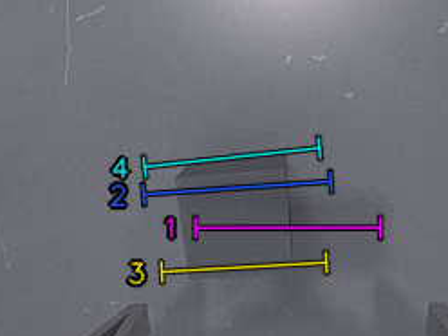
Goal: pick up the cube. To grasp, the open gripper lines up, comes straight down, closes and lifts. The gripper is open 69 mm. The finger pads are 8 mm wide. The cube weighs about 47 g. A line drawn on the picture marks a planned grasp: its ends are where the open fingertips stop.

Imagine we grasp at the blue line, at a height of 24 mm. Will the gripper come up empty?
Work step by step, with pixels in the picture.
Open fingertips: [143, 194] and [330, 181]
Way in: clear.
The fingers overlap it by 13 mm from their tips.
Width at the pads: 37 mm
Once gripped, the pads press on it head-on.
Weight: about 47 g
Center of mass: [239, 211], 11 mm horizontally from the middle of where it's gripped
The pads can hold that.
Answer: No
